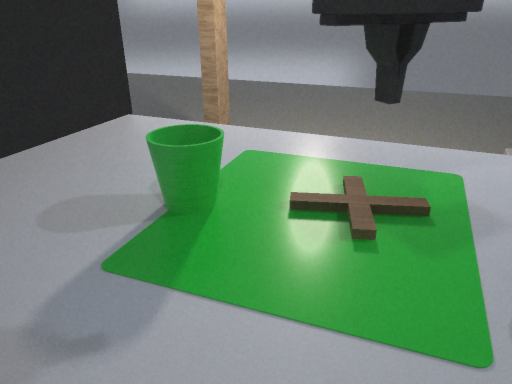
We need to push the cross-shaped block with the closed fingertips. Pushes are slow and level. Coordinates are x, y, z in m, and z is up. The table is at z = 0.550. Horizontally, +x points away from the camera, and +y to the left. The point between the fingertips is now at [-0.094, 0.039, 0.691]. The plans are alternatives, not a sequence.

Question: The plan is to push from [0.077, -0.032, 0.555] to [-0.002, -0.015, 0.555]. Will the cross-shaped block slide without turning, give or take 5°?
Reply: No.

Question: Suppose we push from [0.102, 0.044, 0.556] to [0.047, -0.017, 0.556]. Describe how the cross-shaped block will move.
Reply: It slides, and turns clockwise by about 40° (seen from above).

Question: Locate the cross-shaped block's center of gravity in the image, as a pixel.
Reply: [357, 203]

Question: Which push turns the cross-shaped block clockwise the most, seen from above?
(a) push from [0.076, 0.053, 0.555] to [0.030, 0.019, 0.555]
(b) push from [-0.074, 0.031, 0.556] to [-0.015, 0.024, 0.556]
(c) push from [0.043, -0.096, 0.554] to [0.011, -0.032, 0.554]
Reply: (c)

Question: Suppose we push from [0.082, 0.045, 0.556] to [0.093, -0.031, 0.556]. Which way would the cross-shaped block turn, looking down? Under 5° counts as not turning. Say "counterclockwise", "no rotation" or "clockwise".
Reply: clockwise

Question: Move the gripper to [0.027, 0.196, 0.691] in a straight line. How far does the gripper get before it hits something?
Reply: All the way

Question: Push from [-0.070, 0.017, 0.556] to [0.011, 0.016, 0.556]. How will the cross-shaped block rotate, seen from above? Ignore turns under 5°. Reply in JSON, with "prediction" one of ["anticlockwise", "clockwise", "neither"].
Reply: {"prediction": "neither"}

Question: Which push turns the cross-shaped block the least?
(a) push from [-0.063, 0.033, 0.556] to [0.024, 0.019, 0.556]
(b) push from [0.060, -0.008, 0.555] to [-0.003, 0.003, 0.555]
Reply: (a)

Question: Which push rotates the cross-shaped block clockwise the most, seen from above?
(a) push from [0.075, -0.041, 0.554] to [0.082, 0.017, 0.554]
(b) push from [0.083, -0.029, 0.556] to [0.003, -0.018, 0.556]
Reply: (b)
